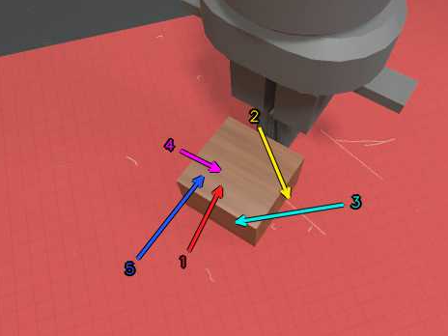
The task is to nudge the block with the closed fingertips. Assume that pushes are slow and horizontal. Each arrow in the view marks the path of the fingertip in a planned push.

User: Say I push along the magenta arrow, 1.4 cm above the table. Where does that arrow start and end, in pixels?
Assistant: From [181, 151] to [218, 169]

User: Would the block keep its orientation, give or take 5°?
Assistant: Yes
